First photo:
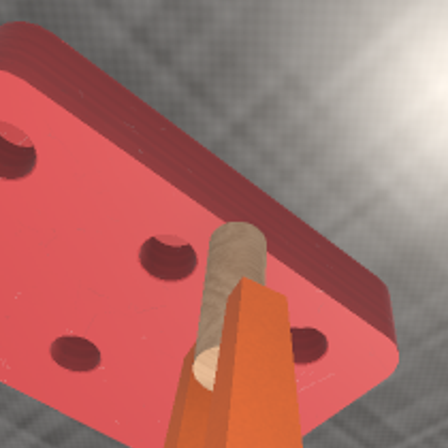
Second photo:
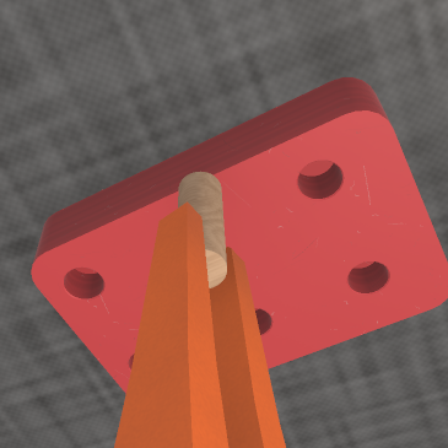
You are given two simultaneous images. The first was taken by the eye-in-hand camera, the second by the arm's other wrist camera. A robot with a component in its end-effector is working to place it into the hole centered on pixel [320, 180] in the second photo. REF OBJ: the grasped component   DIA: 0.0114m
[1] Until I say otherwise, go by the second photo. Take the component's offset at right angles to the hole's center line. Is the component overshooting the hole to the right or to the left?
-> left
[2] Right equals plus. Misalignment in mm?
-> -31 mm
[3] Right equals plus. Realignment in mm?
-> 31 mm
